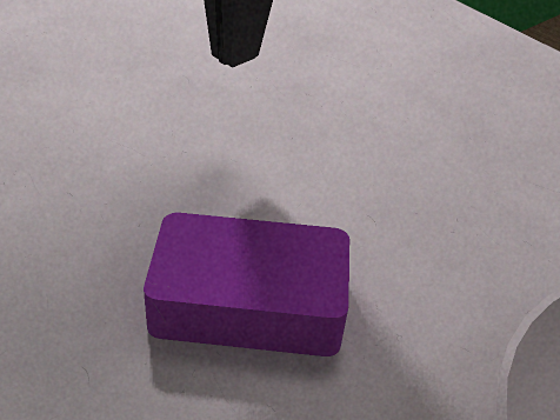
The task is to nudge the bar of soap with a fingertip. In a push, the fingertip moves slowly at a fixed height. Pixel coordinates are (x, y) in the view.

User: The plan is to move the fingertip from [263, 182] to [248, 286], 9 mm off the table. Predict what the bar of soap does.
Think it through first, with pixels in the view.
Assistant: In the view, it goes mostly down.
The center of mass is at [249, 281]. Projected to the push's height, it's at [249, 286].
The push's line passes through the center of mass.
Pushing down, through the center of mass, slides it with almost no turn.
Answer: It slides along with almost no turn.
